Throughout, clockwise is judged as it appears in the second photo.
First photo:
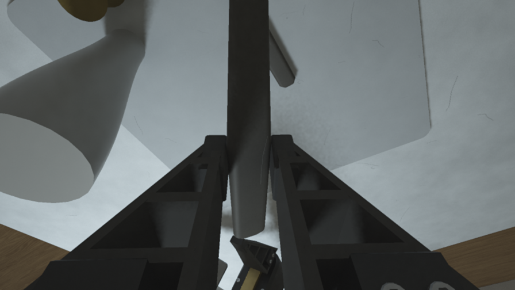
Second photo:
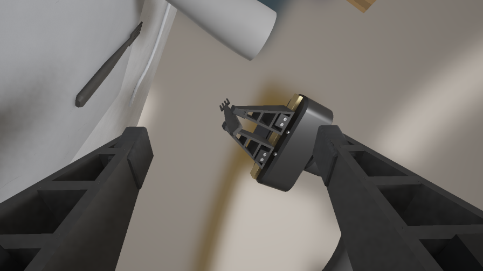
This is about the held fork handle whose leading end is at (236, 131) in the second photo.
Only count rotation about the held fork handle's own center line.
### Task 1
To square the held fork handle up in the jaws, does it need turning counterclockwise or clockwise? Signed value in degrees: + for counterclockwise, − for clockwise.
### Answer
18
